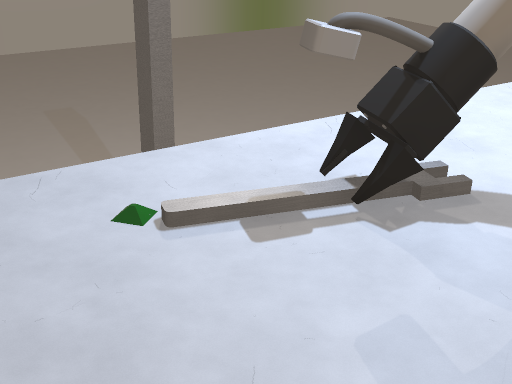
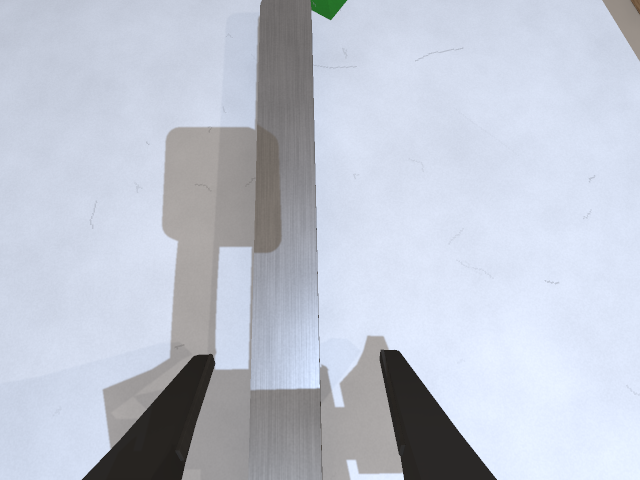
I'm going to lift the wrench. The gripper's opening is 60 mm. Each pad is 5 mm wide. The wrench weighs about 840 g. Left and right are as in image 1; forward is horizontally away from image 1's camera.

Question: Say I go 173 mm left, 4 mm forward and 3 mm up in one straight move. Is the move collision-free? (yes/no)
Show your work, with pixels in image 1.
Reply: Path of the gripper's tip: (337, 187) to (146, 179)
Height above the table: 10 mm to 13 mm
After 42 mm, a finger hits the wrench at (311, 193).
Answer: no
